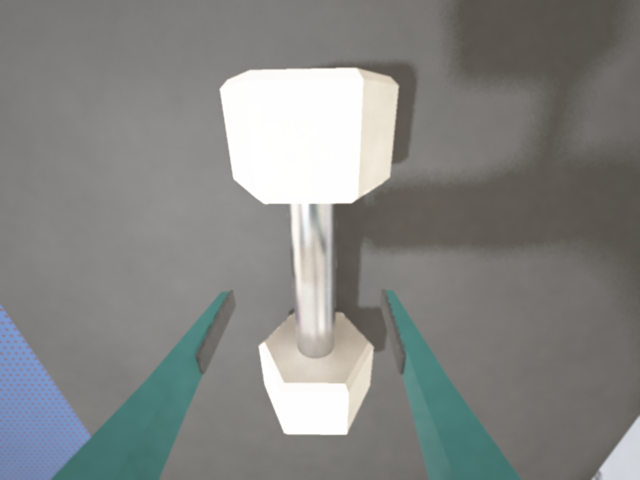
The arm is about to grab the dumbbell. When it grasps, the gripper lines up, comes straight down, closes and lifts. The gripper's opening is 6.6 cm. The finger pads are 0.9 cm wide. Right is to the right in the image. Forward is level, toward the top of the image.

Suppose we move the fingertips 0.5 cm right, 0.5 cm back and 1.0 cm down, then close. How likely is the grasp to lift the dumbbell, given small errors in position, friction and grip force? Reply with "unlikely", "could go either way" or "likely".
unlikely
